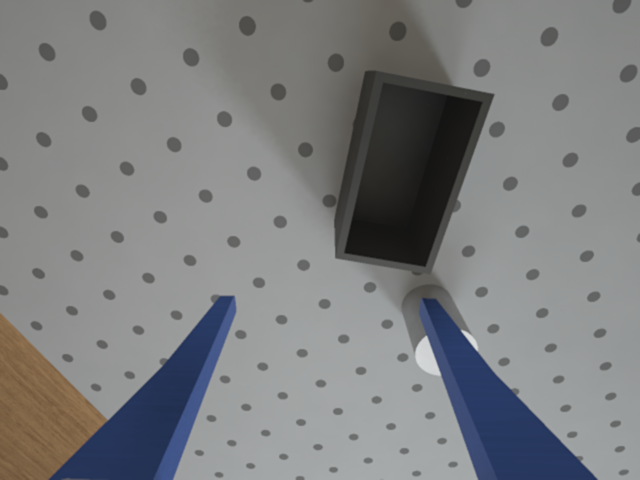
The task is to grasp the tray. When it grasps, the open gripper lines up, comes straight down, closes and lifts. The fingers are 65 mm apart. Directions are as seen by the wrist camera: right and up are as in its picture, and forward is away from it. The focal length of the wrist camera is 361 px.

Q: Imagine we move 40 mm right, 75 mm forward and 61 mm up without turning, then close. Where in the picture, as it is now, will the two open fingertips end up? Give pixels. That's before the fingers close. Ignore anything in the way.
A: (337, 170) and (454, 171)

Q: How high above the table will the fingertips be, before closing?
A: 29 mm

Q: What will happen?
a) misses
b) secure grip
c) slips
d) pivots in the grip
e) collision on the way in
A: b

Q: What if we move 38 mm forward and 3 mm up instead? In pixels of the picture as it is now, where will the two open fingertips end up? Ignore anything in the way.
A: (255, 282) and (396, 284)

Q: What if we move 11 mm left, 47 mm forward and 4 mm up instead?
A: (236, 277) and (370, 278)

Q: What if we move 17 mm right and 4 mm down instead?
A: (284, 314) and (469, 316)

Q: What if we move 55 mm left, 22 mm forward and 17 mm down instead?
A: (114, 335) and (270, 338)

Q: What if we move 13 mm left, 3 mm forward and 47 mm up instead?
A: (200, 170) and (380, 172)

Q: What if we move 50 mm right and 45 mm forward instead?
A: (362, 286) and (499, 288)

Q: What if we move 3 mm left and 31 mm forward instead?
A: (244, 290) and (392, 292)
